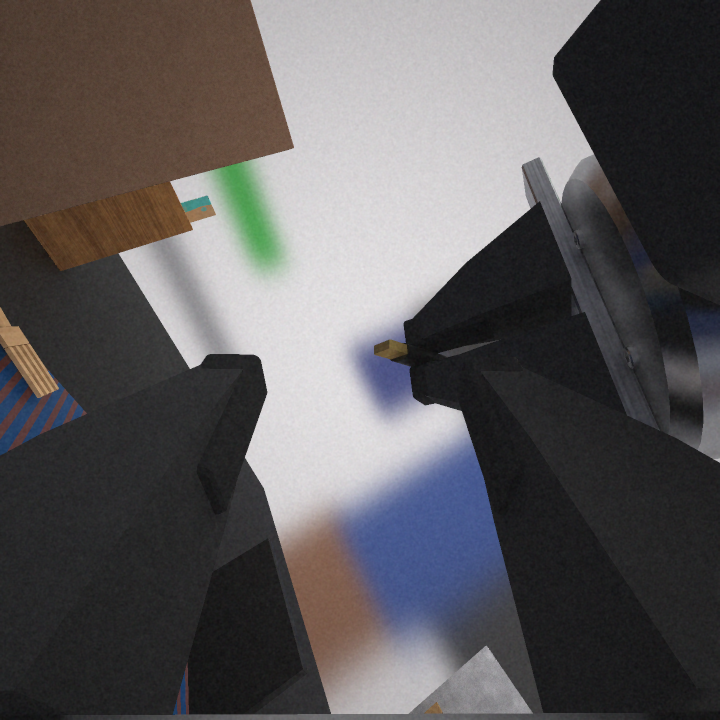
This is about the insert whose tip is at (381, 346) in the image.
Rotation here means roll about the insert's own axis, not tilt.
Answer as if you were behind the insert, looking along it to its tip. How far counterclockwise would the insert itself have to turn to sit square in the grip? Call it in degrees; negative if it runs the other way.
-7

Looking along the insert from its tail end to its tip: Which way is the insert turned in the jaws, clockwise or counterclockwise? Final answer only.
counterclockwise

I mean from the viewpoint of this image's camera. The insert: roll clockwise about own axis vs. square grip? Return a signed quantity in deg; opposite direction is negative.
7

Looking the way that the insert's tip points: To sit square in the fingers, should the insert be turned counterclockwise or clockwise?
clockwise
